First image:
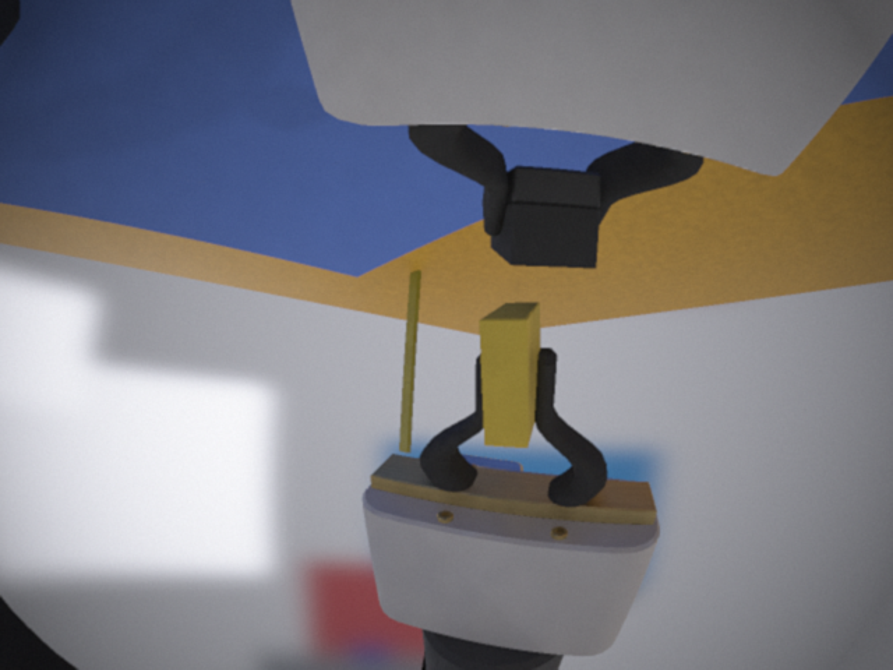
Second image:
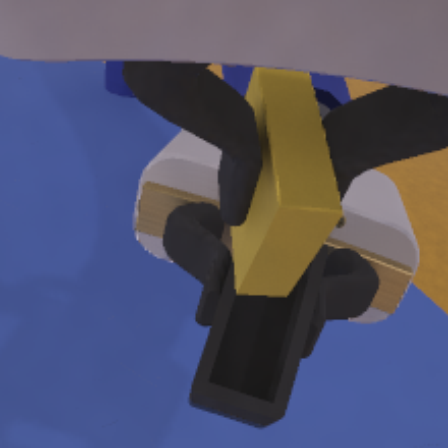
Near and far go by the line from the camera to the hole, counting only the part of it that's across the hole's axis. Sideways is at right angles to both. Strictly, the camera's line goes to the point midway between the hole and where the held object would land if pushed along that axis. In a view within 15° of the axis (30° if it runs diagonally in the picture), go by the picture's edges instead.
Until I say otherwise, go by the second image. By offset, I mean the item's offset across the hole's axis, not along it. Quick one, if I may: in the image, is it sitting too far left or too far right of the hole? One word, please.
left
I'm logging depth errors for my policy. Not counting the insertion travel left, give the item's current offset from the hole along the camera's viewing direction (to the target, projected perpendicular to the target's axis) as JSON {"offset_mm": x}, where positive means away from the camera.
{"offset_mm": 13.5}
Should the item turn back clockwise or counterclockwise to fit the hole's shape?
clockwise
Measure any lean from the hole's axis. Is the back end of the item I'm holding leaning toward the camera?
No.
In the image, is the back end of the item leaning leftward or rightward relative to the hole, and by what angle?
Rightward, 3°
